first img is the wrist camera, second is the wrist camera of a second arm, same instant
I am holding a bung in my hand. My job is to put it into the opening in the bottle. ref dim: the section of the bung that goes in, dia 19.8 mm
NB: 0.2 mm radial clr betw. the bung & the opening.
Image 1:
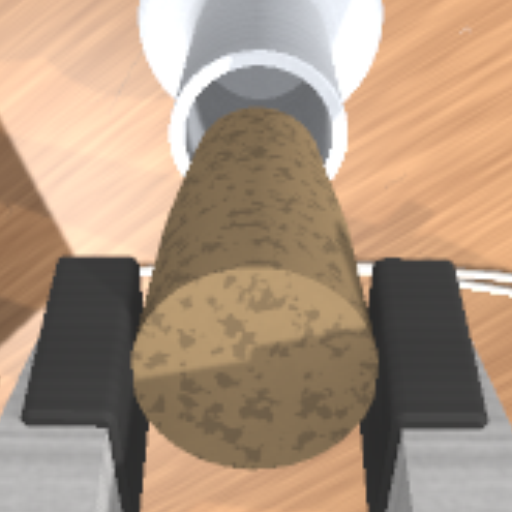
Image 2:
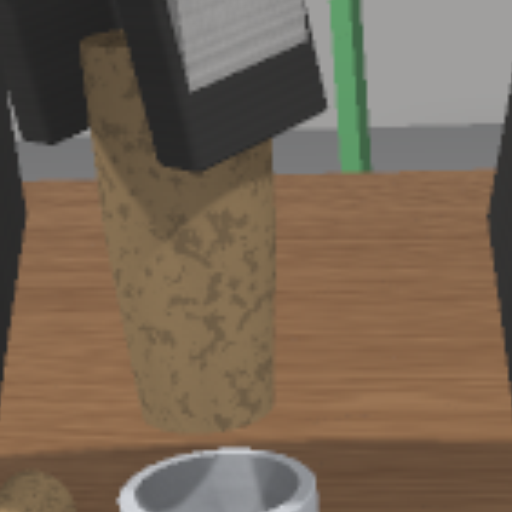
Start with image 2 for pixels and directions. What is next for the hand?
It's lined up and straight, so guide it straight in.
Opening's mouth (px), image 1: (258, 136)
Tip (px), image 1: (257, 166)
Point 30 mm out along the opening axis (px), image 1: (257, 237)
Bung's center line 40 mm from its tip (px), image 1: (255, 343)
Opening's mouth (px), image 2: (216, 487)
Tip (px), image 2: (208, 408)
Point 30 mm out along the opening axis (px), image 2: (192, 251)
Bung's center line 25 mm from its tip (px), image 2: (188, 205)
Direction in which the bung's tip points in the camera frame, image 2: [0.07, 0.97, 0.22]
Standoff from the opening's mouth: 10.5 mm
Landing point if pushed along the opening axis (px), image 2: (216, 486)
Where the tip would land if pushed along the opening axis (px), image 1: (257, 136)
